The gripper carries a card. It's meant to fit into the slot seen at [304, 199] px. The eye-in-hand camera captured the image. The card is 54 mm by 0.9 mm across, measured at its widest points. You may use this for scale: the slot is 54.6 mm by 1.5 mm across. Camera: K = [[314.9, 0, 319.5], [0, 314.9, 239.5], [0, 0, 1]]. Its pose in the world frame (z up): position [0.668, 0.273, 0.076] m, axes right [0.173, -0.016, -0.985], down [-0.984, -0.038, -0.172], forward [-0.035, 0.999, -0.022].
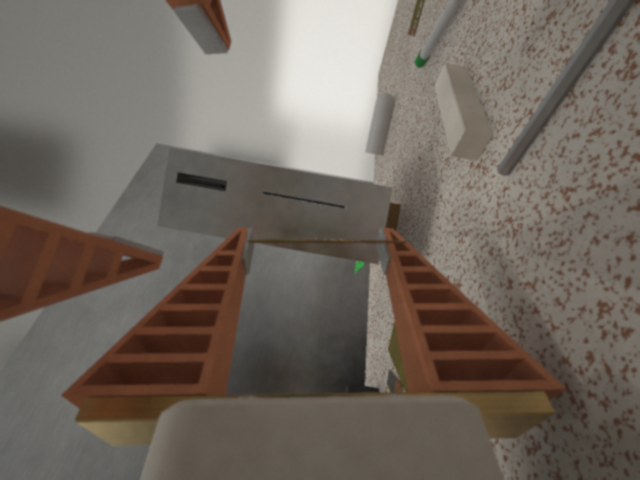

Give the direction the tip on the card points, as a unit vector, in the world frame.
[-0.05, 0.99, 0.13]

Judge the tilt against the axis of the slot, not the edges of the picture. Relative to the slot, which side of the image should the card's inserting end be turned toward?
Right

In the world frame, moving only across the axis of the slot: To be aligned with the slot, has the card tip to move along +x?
yes

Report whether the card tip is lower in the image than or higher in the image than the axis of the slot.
lower

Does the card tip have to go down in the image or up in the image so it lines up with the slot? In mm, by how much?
25.1 mm up

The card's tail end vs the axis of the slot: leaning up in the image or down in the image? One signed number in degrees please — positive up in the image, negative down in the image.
2

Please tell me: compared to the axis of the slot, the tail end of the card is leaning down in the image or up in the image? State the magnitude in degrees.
2° up

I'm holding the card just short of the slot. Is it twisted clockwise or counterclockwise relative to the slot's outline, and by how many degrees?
Counterclockwise, 9 degrees.
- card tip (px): [303, 239]
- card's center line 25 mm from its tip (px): [308, 239]
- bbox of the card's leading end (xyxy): [260, 238, 344, 240]
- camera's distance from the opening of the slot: 20.7 cm
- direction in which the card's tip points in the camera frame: [-0.15, -0.01, 0.99]

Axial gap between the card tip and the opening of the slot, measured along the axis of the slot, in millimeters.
Can't tell exactly from nearly end-on: roughly 1 to 23 mm. A side view would settle it.
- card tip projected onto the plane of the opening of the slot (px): [304, 238]
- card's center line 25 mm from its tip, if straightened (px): [301, 241]
